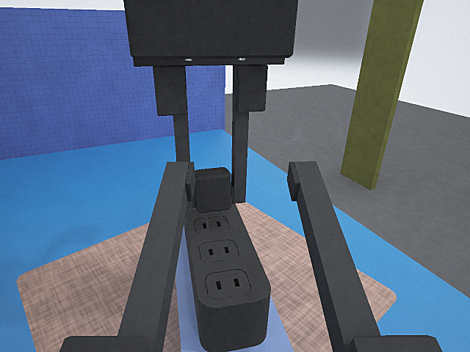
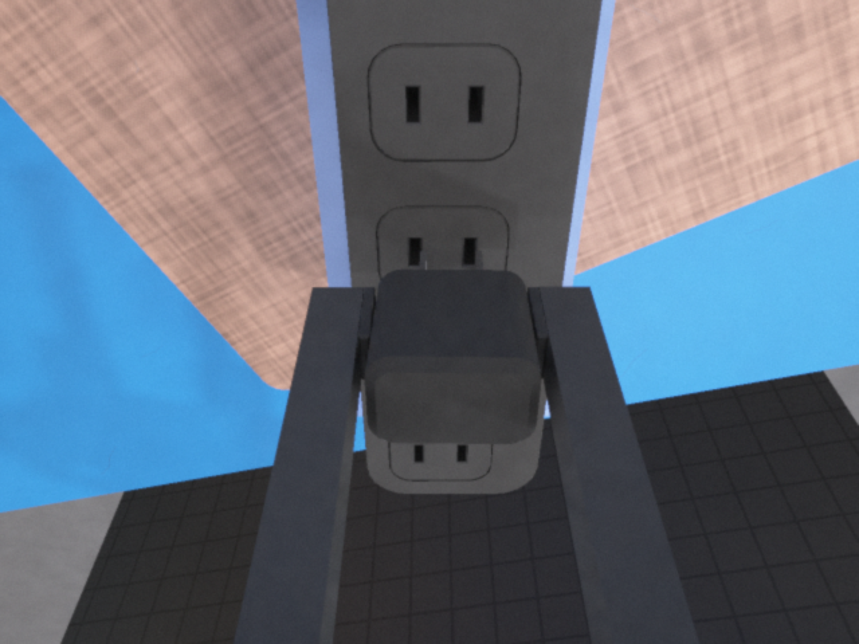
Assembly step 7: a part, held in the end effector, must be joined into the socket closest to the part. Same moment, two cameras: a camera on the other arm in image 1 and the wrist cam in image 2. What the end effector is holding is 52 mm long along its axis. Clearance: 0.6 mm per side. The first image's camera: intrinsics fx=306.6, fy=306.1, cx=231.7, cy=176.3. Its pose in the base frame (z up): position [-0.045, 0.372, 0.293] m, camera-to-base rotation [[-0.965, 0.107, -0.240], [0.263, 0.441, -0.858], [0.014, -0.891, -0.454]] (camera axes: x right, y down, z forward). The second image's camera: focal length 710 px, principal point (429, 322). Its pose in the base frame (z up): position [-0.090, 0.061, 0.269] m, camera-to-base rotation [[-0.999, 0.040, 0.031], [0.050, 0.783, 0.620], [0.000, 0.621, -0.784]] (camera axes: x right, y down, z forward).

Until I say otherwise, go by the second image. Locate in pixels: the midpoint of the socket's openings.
(442, 252)
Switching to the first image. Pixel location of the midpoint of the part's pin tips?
(214, 225)
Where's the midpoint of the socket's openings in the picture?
(211, 224)
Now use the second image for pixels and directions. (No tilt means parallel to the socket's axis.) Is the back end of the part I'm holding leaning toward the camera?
Yes.
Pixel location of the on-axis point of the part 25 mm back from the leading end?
(451, 322)
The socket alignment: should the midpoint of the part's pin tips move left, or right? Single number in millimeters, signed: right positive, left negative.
-1.9
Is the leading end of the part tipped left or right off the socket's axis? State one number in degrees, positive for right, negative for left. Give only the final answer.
1.0
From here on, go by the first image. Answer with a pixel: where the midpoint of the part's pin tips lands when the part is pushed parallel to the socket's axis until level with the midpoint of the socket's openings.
(214, 226)
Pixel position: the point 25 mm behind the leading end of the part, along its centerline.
(212, 200)
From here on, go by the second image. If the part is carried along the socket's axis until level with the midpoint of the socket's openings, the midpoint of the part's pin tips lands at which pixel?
(450, 260)
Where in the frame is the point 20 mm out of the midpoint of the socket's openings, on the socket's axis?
(443, 304)
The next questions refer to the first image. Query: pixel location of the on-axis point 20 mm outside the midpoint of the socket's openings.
(211, 205)
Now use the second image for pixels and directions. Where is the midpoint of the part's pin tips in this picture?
(450, 261)
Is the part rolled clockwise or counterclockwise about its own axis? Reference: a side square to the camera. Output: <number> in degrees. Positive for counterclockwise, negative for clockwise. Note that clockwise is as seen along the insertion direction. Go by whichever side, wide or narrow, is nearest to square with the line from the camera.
-1.3
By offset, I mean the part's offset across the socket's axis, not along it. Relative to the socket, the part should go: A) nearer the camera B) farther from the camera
A
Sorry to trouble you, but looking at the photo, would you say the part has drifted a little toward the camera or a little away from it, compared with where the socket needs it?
away
